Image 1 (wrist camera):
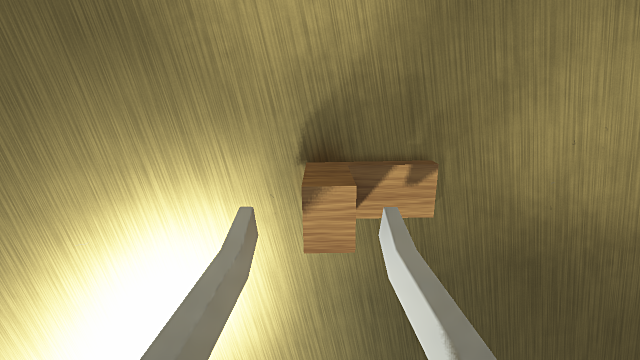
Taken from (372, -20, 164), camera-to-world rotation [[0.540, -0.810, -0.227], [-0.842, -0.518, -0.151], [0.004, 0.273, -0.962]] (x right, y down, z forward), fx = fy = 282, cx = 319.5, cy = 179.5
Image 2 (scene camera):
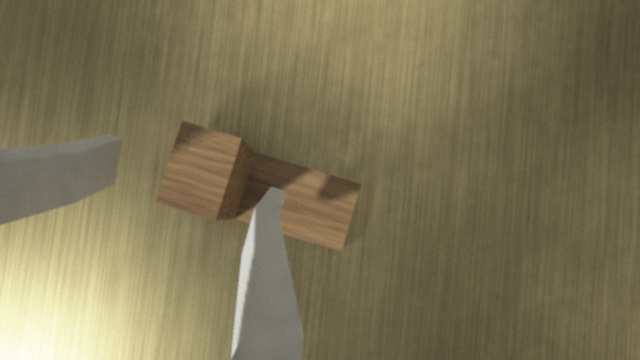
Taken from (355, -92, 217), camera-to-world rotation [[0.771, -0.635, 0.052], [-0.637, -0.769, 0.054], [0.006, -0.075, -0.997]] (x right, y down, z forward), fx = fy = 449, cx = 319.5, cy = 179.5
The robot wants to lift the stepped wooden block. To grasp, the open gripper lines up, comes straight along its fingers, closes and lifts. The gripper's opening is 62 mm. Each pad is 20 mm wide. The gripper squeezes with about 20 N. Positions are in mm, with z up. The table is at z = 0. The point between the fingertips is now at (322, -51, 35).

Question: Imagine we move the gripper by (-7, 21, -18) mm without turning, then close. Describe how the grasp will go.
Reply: A finger hits the stepped wooden block on the way in.

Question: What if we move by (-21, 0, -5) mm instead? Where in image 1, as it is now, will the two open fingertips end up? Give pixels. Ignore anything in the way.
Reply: (238, 249) and (355, 249)

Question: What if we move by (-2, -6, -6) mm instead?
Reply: (266, 225) and (385, 225)
